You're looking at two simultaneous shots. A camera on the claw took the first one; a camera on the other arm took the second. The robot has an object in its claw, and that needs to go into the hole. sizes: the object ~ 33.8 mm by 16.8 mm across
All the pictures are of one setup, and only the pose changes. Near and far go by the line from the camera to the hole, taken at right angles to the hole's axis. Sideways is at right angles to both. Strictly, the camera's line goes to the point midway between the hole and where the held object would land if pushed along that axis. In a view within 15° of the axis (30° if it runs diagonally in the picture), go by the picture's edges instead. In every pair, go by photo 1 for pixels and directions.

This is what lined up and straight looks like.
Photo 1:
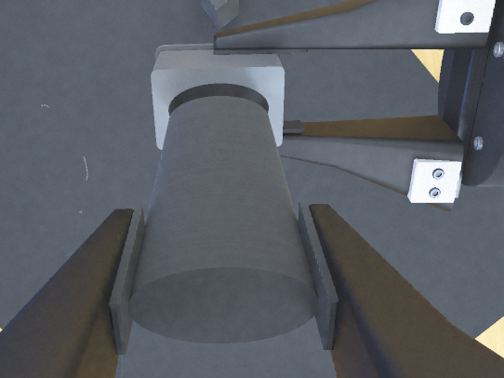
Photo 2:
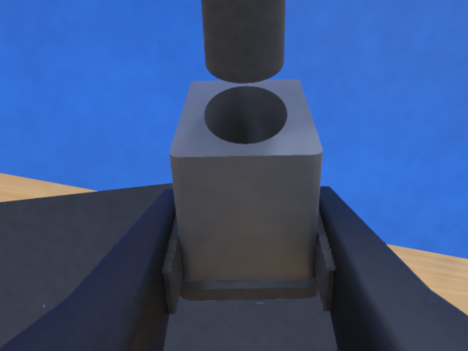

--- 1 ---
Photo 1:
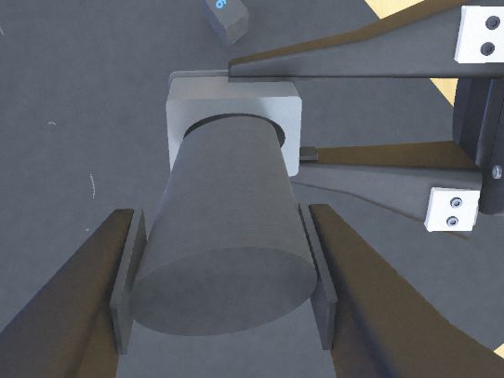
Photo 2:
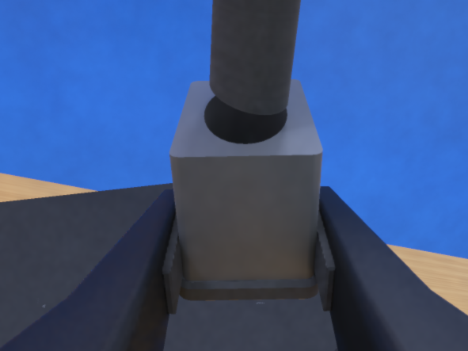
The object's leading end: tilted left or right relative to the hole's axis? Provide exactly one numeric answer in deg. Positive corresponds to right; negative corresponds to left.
1
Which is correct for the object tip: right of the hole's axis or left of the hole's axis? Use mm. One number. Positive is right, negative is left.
-2.4
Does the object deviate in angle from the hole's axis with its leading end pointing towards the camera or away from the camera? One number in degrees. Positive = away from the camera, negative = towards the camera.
6
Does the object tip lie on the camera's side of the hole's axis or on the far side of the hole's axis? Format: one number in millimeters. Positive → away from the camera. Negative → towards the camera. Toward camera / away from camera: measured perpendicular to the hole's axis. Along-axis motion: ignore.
-0.6
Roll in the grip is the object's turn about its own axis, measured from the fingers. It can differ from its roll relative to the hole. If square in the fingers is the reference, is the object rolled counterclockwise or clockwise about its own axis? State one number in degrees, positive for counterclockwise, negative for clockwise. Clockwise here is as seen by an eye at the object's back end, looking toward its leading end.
11
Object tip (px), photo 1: (227, 142)

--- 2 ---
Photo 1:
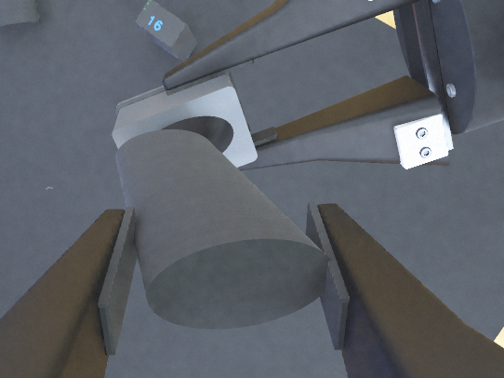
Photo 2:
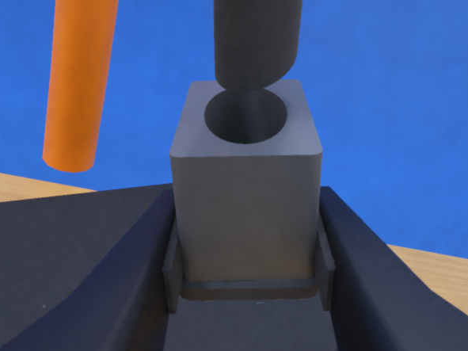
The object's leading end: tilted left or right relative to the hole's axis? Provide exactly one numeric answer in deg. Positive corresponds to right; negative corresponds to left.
-8
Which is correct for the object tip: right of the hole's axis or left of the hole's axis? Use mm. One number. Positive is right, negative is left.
-7.4
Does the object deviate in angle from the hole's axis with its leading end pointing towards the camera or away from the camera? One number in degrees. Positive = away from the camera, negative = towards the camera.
6
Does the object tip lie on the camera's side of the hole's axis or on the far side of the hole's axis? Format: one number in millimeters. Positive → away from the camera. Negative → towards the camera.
-0.5
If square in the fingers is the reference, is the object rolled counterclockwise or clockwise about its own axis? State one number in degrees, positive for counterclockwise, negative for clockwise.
1
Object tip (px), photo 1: (165, 154)

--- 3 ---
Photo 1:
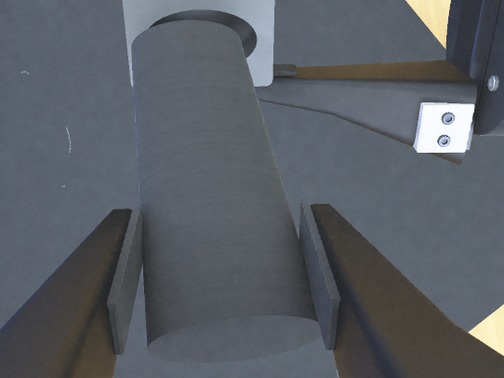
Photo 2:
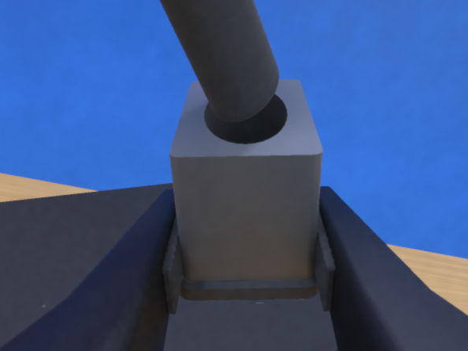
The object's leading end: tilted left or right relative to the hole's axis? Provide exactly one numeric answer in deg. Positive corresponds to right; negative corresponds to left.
-7
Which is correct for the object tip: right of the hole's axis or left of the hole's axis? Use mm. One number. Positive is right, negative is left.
-4.1
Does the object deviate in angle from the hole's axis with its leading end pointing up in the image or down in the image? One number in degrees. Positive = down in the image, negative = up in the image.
-20
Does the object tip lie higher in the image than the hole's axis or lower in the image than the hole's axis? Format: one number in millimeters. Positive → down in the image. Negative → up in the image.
0.3
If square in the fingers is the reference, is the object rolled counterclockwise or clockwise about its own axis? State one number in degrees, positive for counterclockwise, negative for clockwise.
-2
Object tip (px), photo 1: (186, 45)

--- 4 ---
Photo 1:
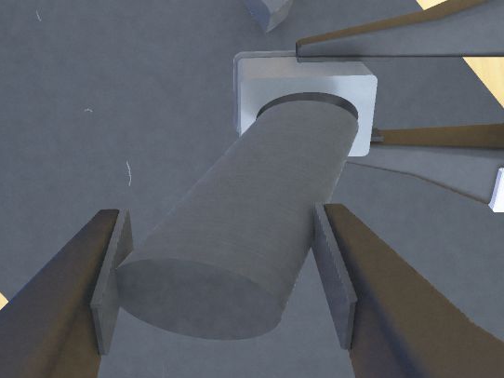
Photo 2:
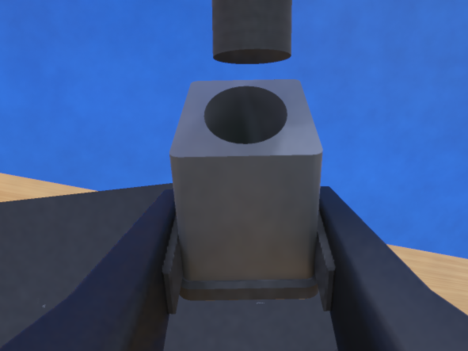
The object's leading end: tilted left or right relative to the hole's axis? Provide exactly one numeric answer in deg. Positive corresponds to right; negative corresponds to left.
18
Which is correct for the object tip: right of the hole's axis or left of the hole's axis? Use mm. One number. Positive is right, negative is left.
-1.1
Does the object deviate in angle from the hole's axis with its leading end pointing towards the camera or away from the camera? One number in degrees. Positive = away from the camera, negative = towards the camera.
10
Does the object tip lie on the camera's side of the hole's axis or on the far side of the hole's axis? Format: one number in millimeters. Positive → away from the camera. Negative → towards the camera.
-2.2
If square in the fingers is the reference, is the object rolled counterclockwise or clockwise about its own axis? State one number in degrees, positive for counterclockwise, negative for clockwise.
3
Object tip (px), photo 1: (306, 125)
